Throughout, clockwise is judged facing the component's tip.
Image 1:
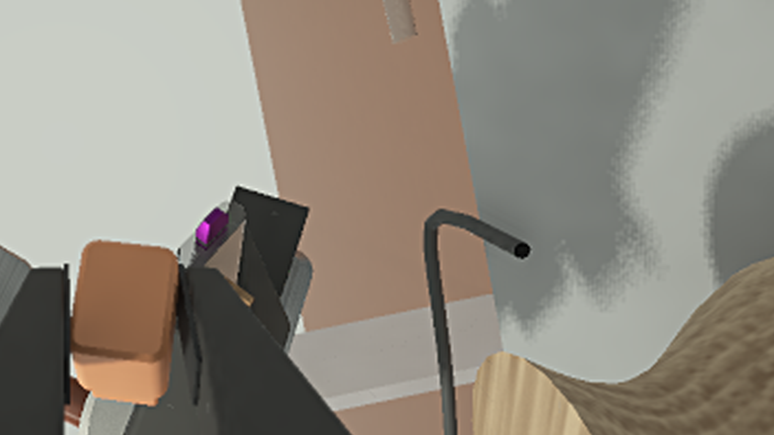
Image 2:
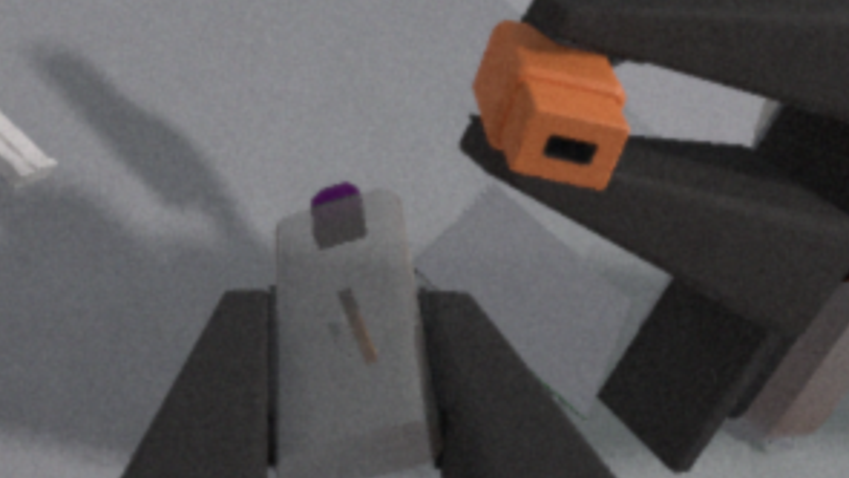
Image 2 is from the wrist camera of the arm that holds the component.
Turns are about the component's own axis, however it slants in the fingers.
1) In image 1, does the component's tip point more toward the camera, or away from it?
Toward
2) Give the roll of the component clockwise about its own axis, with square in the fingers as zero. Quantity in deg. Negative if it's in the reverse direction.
20
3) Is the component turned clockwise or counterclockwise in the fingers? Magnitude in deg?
Clockwise, 20 degrees
